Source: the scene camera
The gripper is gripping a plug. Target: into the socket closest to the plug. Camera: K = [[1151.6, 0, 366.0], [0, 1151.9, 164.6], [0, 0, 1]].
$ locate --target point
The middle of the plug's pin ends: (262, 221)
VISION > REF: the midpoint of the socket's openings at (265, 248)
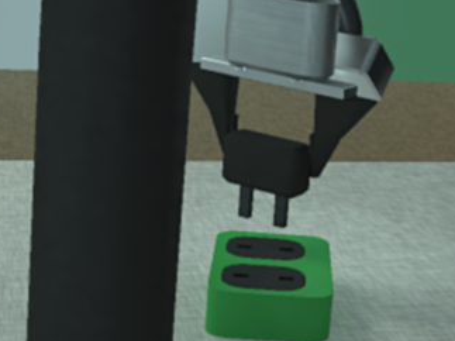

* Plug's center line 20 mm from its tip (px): (265, 184)
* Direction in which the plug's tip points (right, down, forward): [-0.10, 0.96, 0.26]
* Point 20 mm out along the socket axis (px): (268, 211)
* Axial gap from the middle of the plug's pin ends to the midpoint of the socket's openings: 14 mm
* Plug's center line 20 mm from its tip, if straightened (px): (265, 185)
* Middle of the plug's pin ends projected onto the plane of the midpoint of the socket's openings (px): (260, 247)
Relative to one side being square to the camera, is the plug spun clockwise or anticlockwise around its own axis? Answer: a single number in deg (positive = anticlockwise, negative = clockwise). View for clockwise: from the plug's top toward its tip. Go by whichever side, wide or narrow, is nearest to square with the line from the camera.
-33
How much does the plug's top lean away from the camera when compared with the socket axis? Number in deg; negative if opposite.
1
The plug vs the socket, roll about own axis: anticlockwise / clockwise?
Clockwise
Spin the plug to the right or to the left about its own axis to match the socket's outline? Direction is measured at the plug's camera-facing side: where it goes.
Right
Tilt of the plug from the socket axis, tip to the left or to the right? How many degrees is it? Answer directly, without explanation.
0°
